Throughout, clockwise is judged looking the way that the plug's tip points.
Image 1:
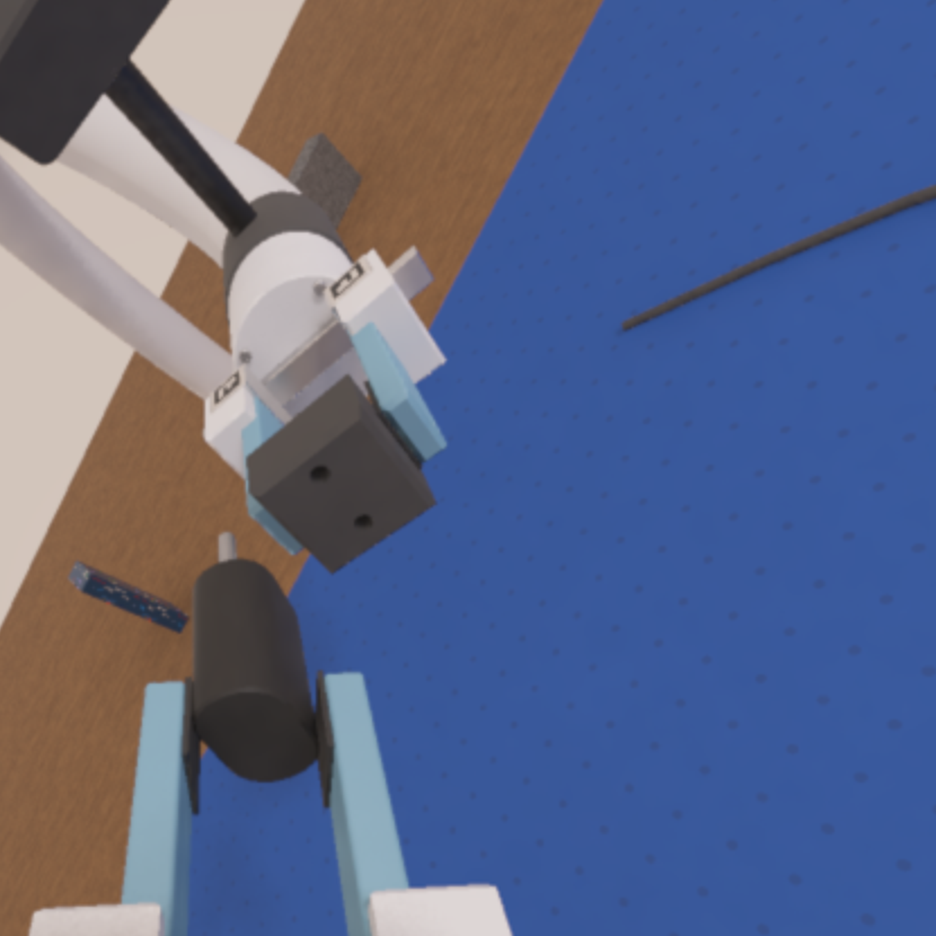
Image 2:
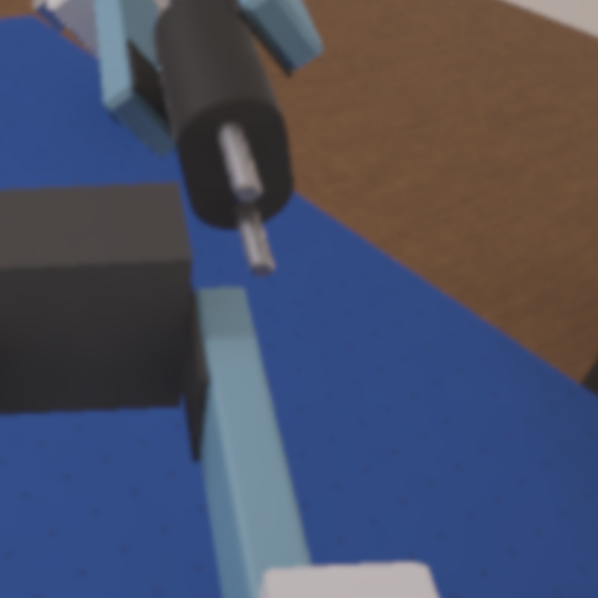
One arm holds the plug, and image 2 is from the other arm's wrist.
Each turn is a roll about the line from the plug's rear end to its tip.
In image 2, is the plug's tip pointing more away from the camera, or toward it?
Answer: Toward
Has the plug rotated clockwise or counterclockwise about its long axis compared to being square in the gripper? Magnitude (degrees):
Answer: Counterclockwise, 25°
